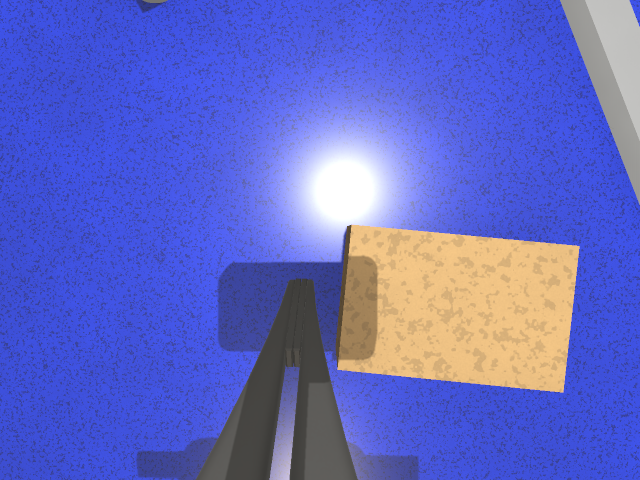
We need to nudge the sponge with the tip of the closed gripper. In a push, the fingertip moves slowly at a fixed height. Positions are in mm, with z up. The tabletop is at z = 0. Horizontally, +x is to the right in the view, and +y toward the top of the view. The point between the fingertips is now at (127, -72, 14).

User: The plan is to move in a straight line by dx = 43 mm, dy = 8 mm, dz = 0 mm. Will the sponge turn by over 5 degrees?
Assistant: Yes.

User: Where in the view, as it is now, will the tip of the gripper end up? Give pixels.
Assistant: (398, 267)

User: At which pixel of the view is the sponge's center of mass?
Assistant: (445, 301)

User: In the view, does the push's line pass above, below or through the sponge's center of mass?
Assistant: Above it
